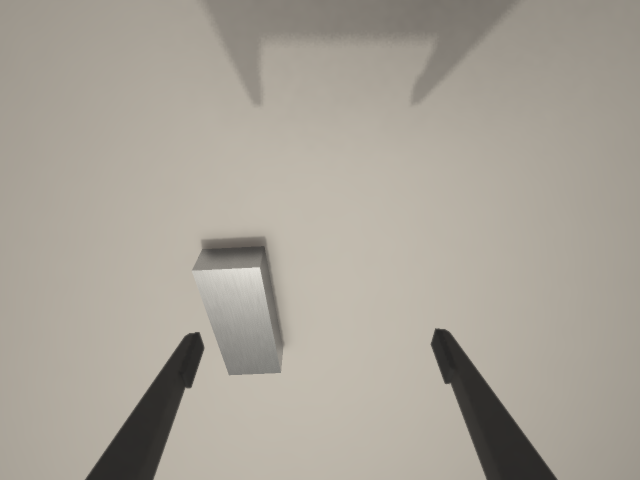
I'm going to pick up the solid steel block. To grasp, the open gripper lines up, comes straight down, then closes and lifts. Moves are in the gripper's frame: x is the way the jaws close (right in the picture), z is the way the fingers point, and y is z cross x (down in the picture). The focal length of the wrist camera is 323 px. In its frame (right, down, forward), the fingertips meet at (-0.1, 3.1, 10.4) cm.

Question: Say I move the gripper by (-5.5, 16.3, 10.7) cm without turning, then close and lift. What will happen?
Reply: It swings in the fingers, since they grip too far from its center of mass.
